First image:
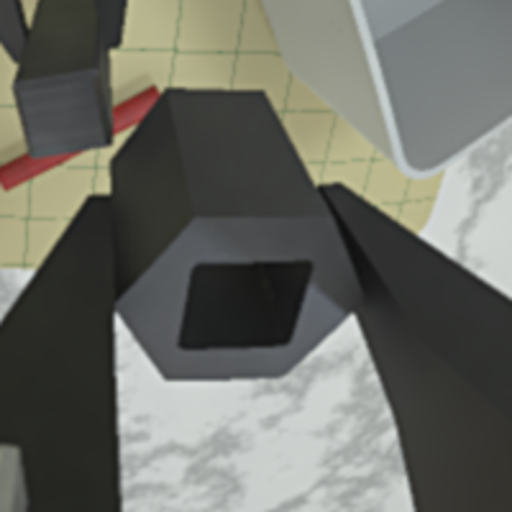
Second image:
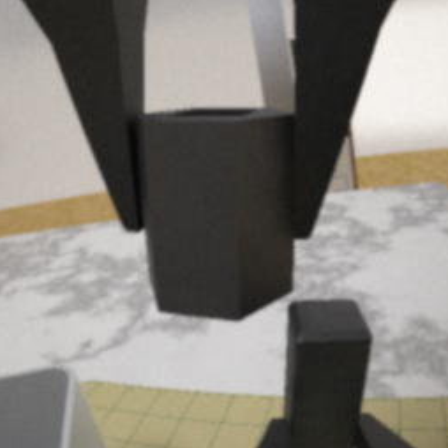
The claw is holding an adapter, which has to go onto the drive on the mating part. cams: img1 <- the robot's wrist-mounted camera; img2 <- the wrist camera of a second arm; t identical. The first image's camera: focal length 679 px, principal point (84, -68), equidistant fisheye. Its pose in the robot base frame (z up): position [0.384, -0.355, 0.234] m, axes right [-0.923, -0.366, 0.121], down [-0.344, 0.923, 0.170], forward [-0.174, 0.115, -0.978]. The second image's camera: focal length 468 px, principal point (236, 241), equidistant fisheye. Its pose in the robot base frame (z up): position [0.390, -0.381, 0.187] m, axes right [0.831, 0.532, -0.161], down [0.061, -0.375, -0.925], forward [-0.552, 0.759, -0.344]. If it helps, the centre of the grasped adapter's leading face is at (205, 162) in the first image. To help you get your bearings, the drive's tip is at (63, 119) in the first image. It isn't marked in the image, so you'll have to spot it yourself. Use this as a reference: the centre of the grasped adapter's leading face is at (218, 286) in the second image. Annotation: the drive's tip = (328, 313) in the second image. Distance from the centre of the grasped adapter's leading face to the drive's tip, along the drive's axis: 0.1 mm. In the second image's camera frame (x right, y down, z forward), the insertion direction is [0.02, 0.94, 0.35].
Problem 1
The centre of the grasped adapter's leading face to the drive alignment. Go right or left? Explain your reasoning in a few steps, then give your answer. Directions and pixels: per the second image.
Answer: Leading end at (218, 286), drive at (328, 313)
Gap along the axis ≈ 0.1 mm
Pushed straight on, it lands at (218, 287)
Its miss has a component of 111.4 px left
Scale that way ≈ 5.7 px/mm
Offset = 111.4 / 5.7 = 19.5 mm
=> Right
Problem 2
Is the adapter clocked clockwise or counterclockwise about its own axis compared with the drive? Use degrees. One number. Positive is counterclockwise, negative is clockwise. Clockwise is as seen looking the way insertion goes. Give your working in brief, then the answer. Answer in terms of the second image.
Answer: Across its leading end, its midline runs from (153, 279) to (288, 292)
Matched to the drive, that would run from (148, 287) to (288, 284)
So it's rolled about 14° clockwise
=> -14
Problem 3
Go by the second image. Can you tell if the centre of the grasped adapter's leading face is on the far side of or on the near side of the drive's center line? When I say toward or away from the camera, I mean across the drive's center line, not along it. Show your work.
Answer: The second image: leading end at (218, 286), drive at (328, 313)
The first image: leading end at (205, 162), drive at (63, 119)
Let g be the gap along the axis, d the offset away from the second image's camera, and s the offset to the right in the second image
s ≈ -19.5 mm
In the second image it looks 3.4 mm out along the axis: 0.87 g + 0.48 d + 0.07 s = 3.4
In the first image it looks 4.5 mm out along the axis: 0.45 g + 0.87 d + 0.2 s = 4.5
Solving: g = 0.2 mm, d = 9.5 mm
=> Far side
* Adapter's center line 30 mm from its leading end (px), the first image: (241, 298)
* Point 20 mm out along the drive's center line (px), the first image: (54, 196)
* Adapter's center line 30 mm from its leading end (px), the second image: (212, 122)
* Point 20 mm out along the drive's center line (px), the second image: (336, 197)
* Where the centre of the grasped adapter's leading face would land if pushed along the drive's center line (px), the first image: (204, 162)
